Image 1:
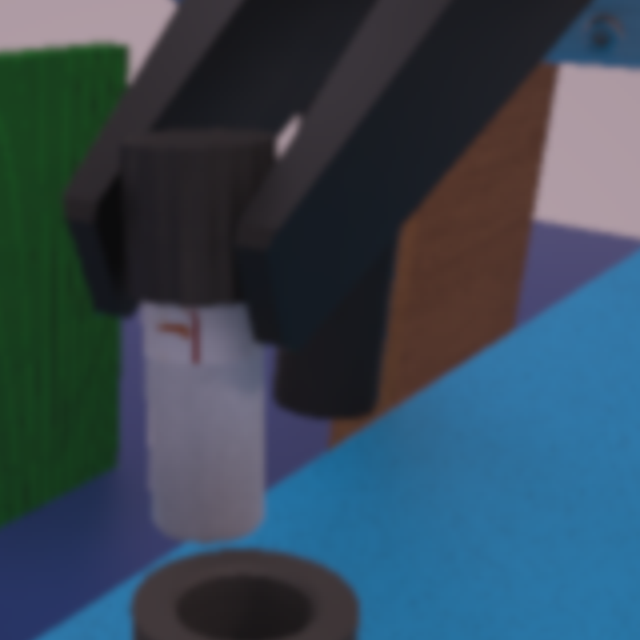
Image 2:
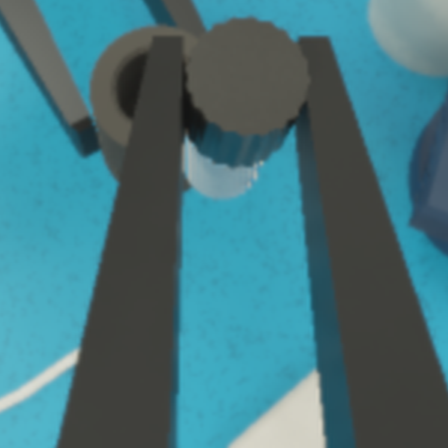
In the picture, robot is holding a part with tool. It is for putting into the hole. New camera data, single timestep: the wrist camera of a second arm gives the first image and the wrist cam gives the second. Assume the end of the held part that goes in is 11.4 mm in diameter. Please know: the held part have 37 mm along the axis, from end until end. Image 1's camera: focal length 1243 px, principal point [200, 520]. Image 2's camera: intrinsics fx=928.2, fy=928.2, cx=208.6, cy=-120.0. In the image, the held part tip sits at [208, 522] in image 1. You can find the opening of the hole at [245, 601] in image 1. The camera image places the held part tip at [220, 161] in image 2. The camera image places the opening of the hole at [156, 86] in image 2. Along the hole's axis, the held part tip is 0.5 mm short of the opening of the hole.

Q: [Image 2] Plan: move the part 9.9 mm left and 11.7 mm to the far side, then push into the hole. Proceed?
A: Not yet. Swing the part's rear end 3° left and 2° to the far side, pivoting on its tip. Then make that move, and slide it straight in.
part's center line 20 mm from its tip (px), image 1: [203, 329]
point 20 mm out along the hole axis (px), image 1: [248, 395]
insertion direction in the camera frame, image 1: [0.00, 0.89, 0.45]
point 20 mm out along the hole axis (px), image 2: [152, 32]
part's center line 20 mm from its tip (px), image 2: [233, 120]
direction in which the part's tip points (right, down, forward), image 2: [-0.07, 0.52, 0.85]
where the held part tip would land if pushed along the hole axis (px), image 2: [220, 162]
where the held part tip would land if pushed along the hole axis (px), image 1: [208, 526]

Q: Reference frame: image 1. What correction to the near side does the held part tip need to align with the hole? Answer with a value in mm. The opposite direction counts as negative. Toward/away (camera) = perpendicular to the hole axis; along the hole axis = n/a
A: 14.9
